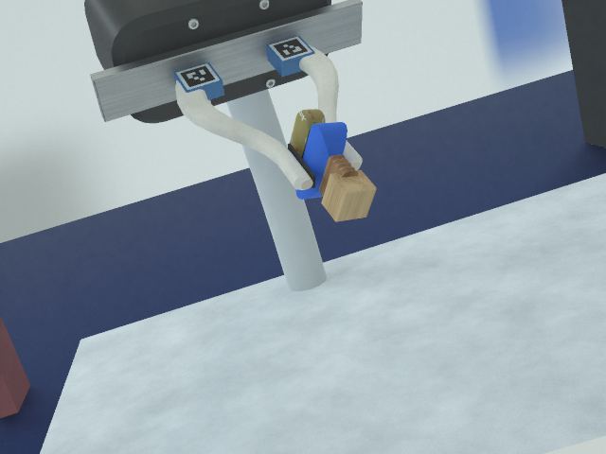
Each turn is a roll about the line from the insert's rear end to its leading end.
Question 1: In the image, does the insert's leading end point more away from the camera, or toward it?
toward

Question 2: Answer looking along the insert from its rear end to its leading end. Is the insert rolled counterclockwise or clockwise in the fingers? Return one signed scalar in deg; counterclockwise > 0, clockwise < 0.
+16

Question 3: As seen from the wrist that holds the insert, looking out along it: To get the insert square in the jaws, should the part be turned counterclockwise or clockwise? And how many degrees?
clockwise, 16°

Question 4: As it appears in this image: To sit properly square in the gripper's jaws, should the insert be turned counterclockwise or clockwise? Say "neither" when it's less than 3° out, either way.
counterclockwise

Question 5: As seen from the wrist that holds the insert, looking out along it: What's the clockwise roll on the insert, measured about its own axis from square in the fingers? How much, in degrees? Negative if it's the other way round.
-16
